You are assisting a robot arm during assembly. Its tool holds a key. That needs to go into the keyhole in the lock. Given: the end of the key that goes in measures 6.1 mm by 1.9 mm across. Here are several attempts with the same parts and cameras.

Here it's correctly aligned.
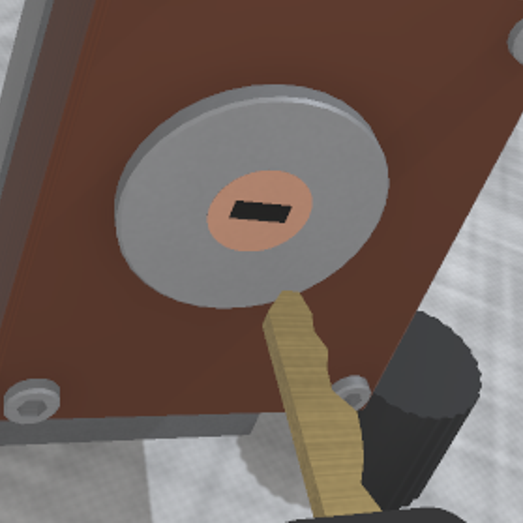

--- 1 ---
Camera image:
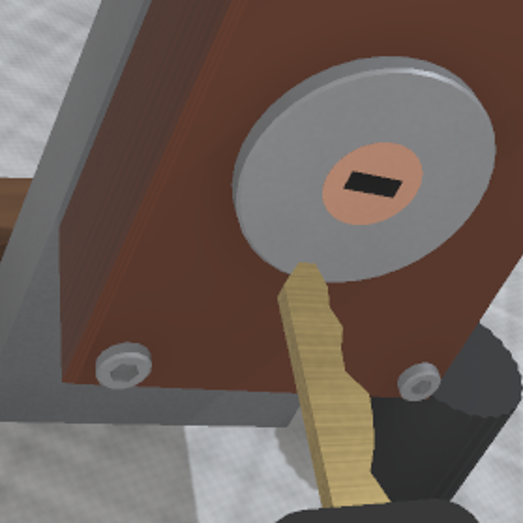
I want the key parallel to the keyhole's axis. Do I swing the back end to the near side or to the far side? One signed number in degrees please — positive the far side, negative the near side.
-5

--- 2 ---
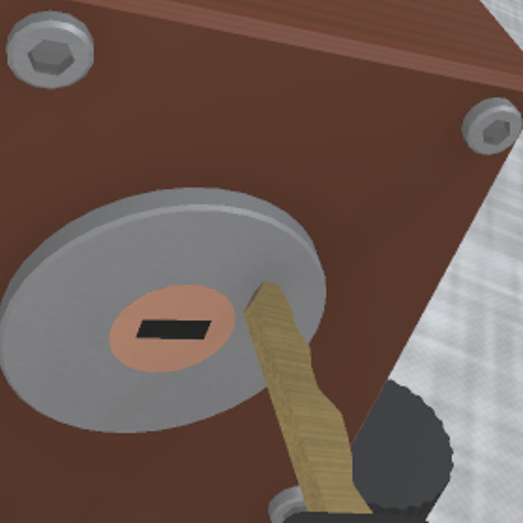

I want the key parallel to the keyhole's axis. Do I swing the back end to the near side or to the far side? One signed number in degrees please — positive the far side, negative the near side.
-4

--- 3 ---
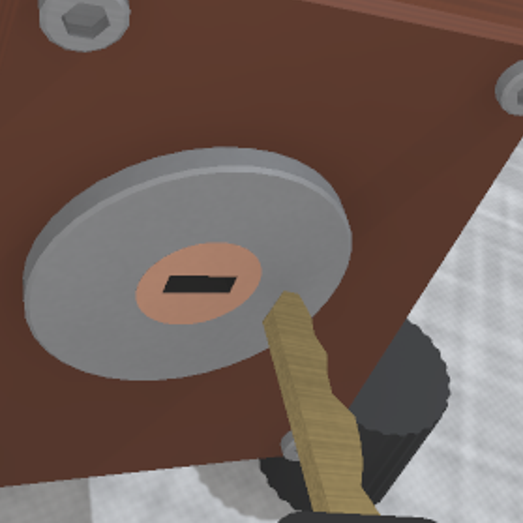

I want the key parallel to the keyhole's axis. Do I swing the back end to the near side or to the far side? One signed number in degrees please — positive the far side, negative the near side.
6

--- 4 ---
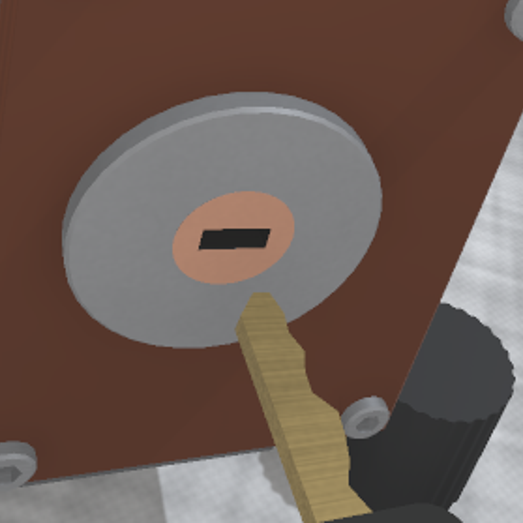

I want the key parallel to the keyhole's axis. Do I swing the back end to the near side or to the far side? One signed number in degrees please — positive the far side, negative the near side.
-1

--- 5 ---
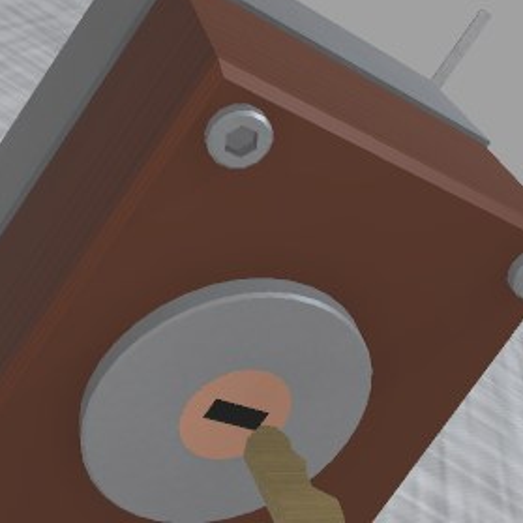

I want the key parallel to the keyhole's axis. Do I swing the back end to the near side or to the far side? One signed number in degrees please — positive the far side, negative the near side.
16

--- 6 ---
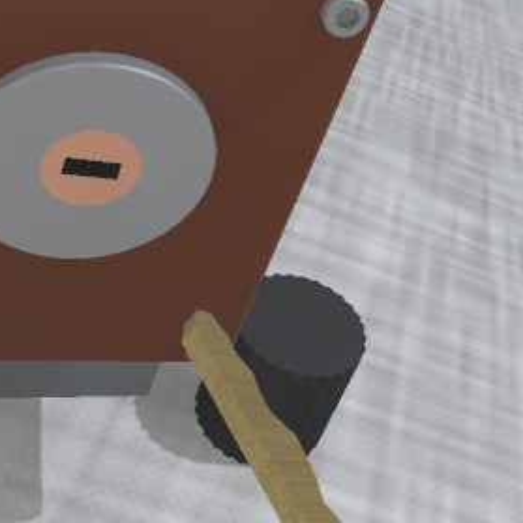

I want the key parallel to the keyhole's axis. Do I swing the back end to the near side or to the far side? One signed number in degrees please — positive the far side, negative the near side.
-3

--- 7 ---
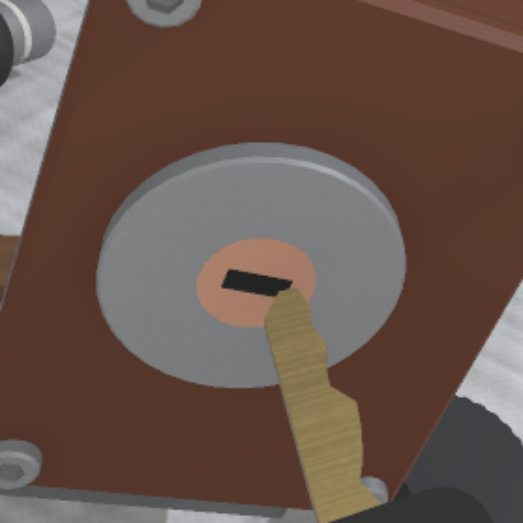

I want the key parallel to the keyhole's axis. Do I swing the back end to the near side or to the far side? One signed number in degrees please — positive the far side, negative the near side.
-4
